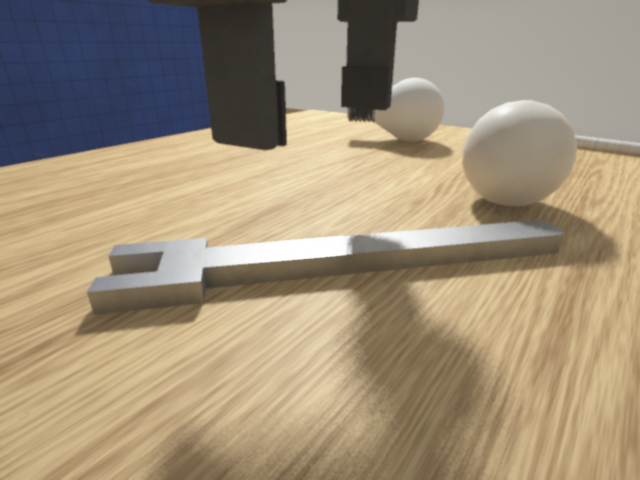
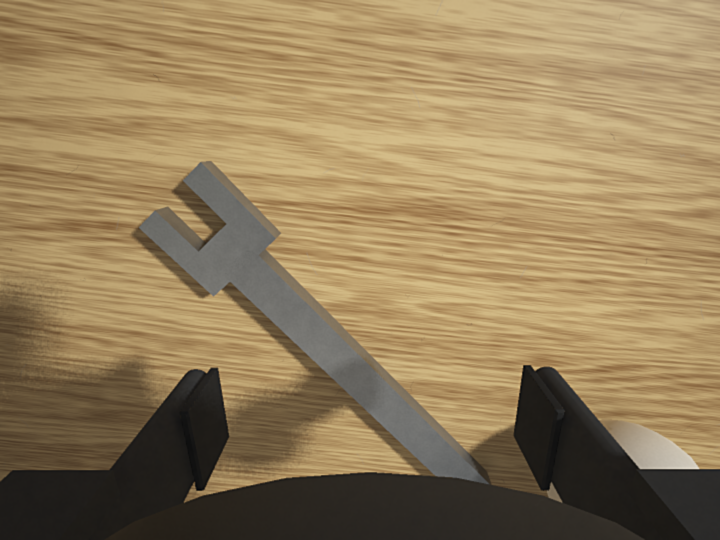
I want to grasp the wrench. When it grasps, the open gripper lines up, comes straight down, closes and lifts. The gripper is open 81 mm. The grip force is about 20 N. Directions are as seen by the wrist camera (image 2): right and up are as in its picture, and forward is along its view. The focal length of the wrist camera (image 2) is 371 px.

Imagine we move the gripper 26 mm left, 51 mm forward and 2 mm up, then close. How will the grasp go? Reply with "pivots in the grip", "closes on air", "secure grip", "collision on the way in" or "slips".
secure grip

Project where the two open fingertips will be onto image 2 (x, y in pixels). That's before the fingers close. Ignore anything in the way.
(207, 355) and (402, 353)

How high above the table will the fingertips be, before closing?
6 mm
